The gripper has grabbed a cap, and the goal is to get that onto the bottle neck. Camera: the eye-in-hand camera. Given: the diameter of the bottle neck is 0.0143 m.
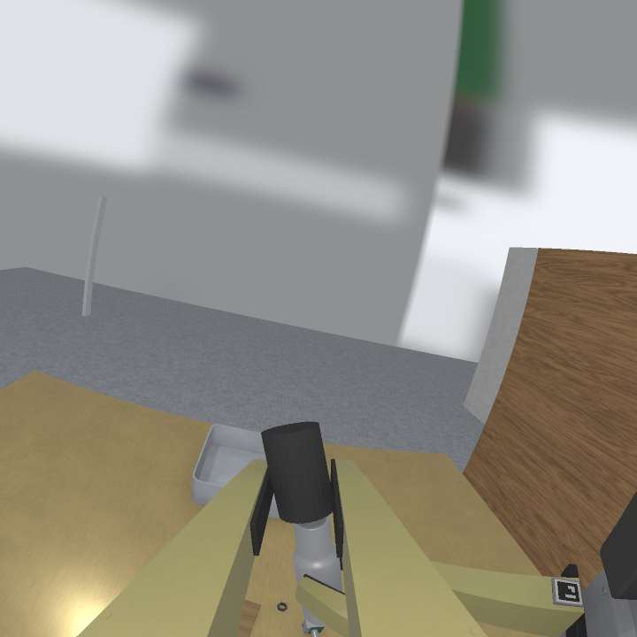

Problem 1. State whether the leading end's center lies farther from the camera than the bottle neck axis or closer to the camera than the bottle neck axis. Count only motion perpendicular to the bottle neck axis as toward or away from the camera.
Closer

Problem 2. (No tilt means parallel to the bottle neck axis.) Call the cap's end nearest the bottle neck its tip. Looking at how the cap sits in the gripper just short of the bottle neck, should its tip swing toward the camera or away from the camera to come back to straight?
Its tip should swing 10° away from the camera.

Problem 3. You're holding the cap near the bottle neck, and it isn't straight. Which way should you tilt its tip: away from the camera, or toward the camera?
away

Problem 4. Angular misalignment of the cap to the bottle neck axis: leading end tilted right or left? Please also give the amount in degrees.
5° right

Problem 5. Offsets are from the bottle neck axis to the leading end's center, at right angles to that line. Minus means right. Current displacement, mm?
1.1 mm
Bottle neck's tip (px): (311, 518)
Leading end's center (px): (307, 511)
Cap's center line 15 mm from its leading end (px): (298, 470)
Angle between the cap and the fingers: 99°
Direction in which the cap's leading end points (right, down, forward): [0.18, 0.97, -0.16]
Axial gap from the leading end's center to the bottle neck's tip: 1.22 cm
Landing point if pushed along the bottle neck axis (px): (310, 537)
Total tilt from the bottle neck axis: 11°
